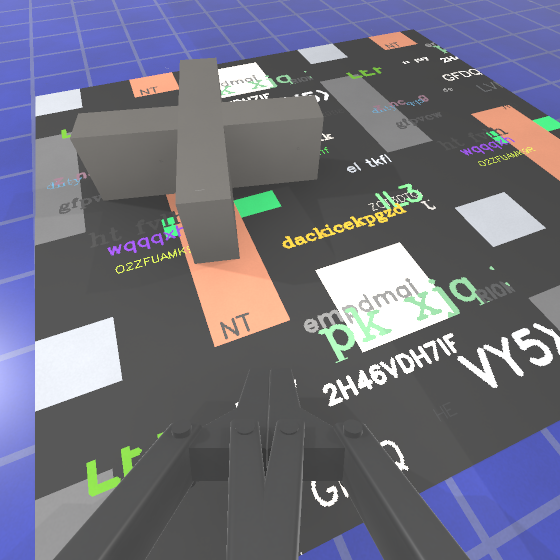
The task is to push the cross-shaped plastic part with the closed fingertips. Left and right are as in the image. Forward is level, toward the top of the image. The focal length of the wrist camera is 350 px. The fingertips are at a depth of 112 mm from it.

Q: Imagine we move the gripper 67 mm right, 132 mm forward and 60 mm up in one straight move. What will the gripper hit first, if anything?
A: Nothing
